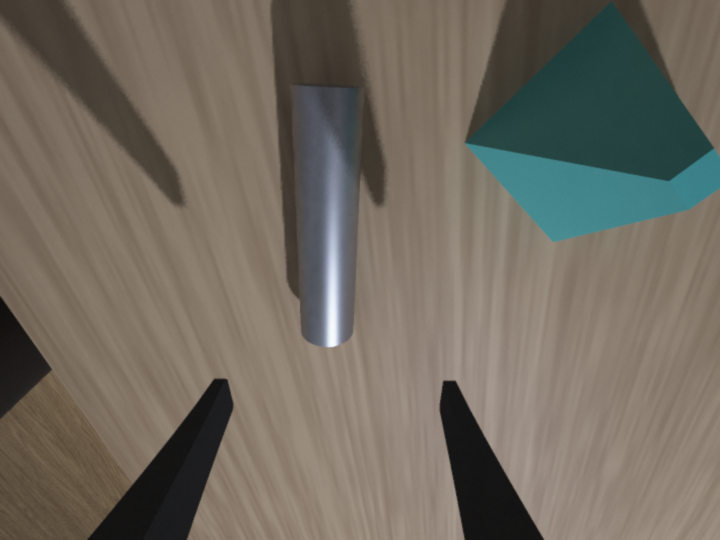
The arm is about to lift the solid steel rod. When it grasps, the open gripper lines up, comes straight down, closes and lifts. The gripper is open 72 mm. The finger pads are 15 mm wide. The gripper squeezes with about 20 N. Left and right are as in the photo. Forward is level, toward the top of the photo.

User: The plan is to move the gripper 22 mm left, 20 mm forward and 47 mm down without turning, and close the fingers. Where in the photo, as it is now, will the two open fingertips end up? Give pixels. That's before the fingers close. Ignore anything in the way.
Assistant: [207, 274] and [375, 275]

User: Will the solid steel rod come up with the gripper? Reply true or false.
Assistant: true

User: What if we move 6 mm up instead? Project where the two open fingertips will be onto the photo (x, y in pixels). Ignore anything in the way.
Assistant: [224, 406] and [444, 408]

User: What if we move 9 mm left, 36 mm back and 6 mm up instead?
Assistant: [219, 472] and [410, 474]
